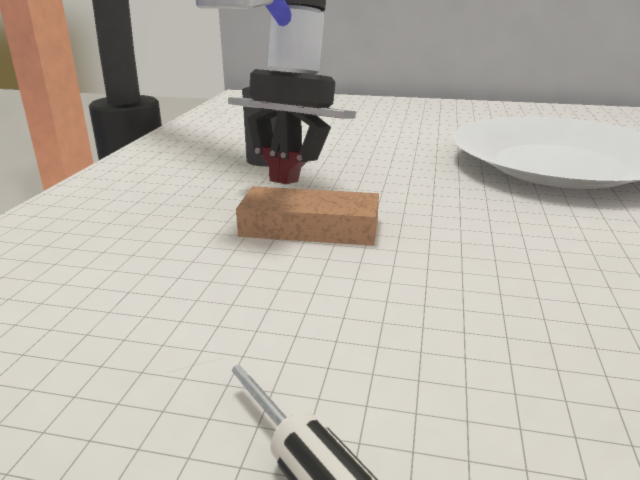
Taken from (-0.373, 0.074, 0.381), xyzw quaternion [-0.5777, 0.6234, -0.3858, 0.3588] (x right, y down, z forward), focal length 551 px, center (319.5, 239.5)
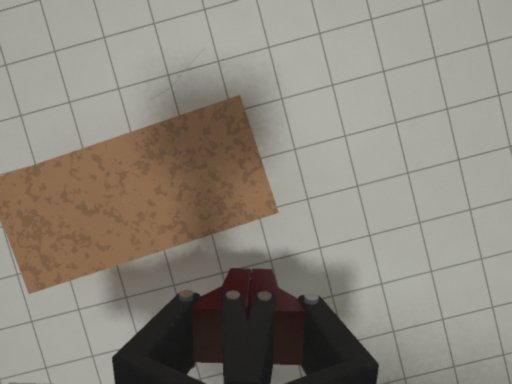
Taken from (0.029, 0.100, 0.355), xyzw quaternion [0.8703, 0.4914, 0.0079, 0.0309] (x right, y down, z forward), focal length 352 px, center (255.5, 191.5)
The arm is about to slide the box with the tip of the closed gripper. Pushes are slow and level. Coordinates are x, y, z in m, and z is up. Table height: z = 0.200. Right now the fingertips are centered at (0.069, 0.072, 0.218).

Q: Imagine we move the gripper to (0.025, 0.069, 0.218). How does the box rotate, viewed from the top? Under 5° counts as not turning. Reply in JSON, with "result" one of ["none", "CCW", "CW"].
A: {"result": "CCW"}

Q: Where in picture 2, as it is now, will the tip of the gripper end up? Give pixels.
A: (188, 201)

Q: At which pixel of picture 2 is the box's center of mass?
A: (142, 194)

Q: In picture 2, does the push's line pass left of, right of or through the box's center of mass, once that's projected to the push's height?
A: Right of it

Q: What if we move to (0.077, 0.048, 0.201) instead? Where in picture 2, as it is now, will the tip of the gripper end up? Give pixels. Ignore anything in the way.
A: (216, 321)
